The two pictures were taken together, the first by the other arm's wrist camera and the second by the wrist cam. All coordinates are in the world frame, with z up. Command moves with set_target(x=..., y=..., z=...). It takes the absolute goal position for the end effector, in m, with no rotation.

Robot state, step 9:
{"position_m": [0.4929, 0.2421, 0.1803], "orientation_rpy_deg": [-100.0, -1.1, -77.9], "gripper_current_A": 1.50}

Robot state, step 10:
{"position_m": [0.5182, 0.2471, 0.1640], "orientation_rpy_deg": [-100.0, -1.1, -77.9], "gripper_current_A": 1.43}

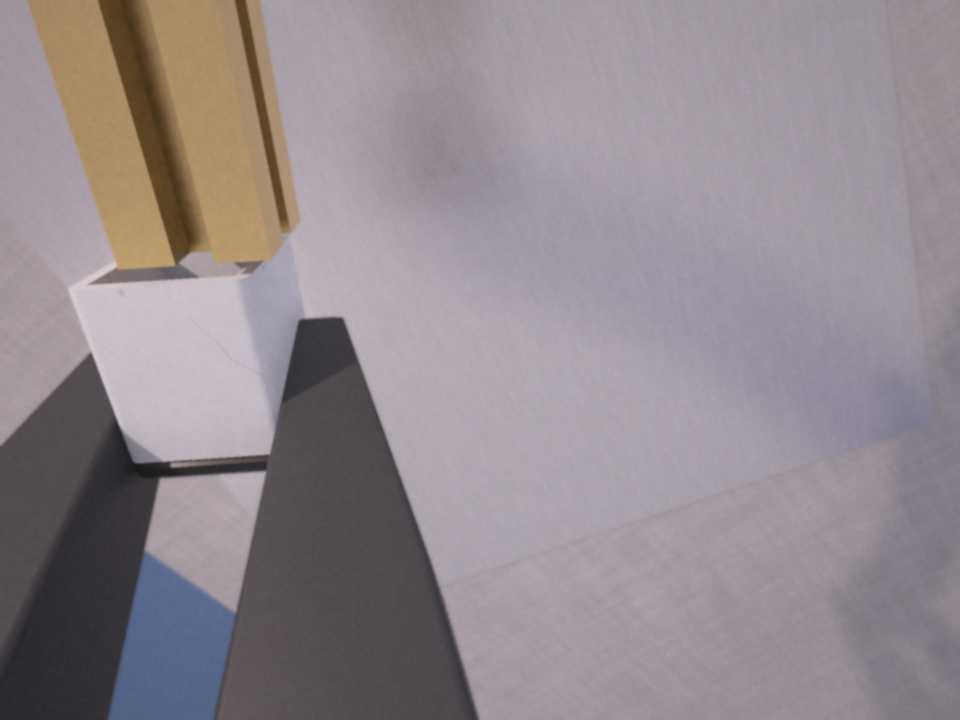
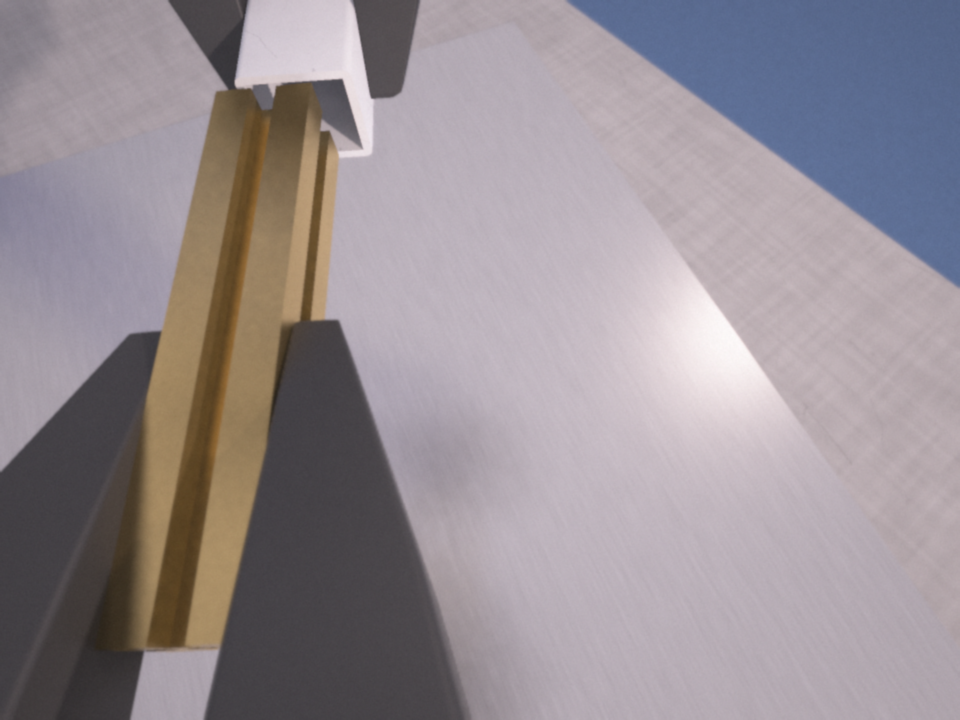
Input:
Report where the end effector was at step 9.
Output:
[0.4929, 0.2421, 0.1803]
